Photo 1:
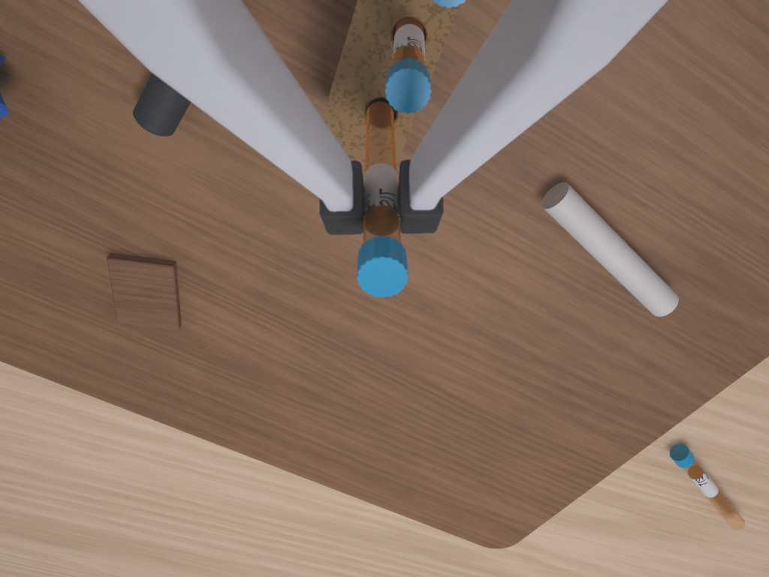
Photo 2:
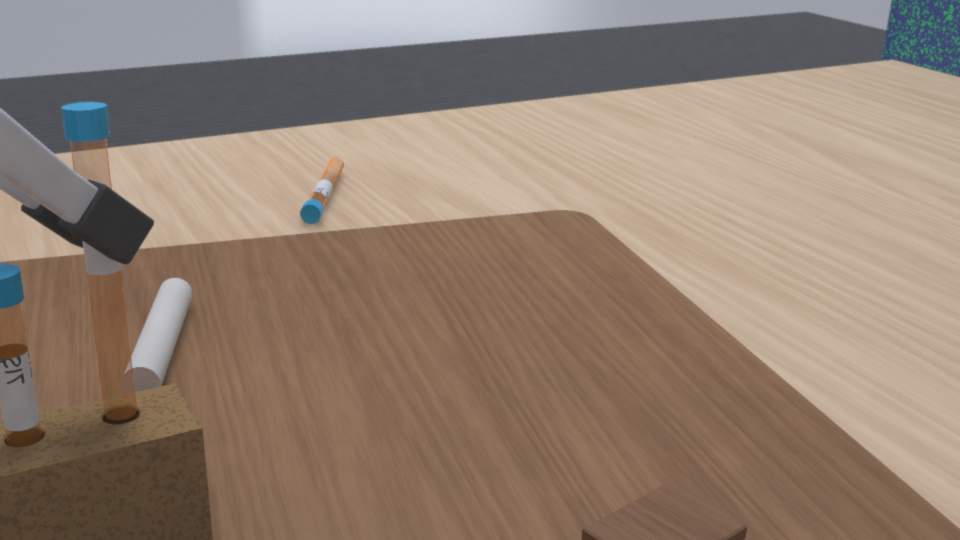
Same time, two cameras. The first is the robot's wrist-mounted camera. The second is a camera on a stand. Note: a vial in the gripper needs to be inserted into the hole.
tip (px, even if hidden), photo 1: (379, 113)
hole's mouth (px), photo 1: (381, 113)
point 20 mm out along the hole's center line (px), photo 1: (378, 139)
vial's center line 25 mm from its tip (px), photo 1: (380, 149)
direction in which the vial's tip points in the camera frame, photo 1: [-0.02, -0.62, 0.78]
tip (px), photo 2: (121, 413)
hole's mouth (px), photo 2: (120, 414)
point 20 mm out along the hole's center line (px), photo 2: (112, 348)
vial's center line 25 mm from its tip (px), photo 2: (110, 328)
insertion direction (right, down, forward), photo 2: [-0.02, 0.92, 0.39]
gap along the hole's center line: 0.4 mm
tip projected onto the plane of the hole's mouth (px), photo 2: (121, 415)
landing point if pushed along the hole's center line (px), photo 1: (379, 113)

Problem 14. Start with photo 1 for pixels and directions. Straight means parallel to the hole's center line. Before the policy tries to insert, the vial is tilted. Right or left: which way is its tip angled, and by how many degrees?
Left, 3 degrees

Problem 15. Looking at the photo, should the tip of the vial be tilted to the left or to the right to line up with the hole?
To the right.

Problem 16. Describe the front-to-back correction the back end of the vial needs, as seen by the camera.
Leaning toward the camera
